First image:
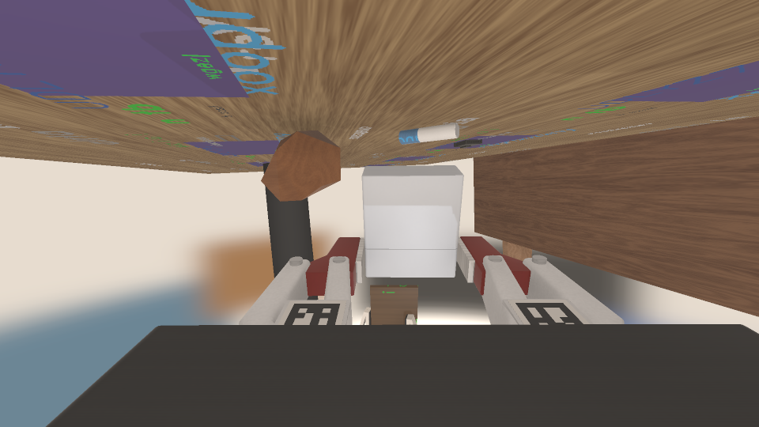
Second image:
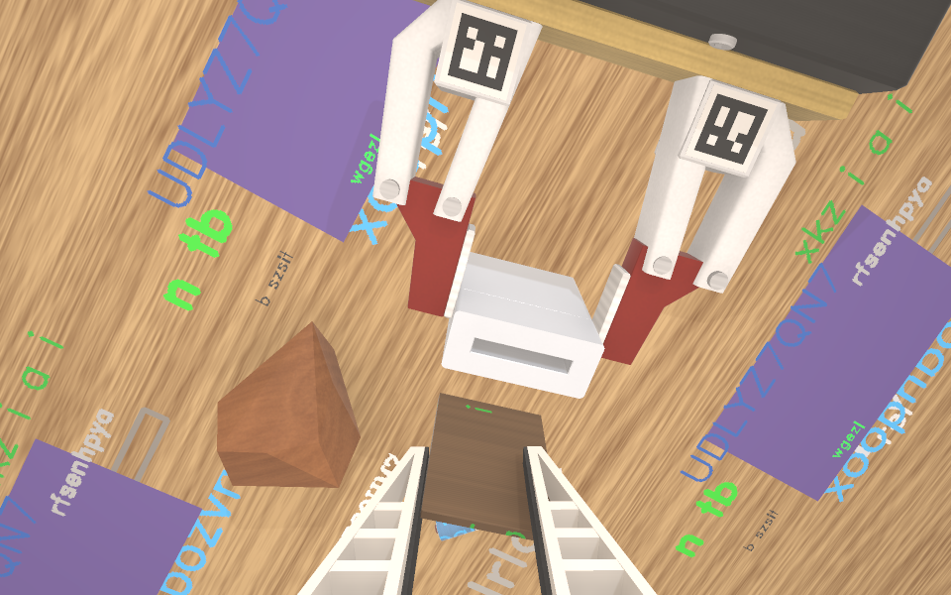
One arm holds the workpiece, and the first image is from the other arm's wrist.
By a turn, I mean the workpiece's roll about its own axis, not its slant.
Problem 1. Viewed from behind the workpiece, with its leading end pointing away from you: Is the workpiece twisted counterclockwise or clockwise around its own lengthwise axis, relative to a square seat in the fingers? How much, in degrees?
15 deg clockwise

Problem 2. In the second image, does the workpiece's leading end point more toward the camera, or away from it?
away
